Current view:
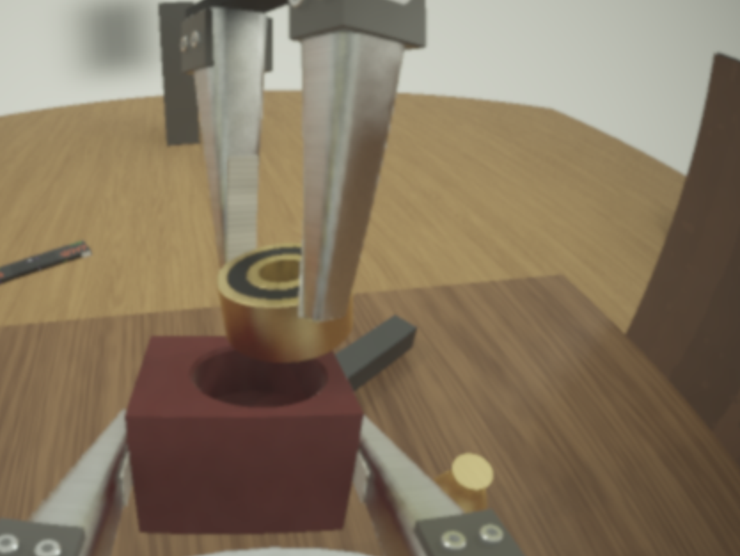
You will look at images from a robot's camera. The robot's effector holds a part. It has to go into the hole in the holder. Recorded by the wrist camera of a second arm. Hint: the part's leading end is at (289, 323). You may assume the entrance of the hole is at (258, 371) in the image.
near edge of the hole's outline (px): (255, 405)
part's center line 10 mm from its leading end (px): (285, 291)
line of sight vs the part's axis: 57°
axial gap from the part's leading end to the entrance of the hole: 12.2 mm
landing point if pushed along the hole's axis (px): (286, 363)
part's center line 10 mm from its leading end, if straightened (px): (290, 288)

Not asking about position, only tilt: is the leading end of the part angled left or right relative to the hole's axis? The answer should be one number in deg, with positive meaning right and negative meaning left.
8

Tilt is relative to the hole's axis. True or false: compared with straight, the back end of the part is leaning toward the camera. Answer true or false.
true

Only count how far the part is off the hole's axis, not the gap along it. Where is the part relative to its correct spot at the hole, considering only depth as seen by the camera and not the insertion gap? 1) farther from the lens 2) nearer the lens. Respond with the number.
1
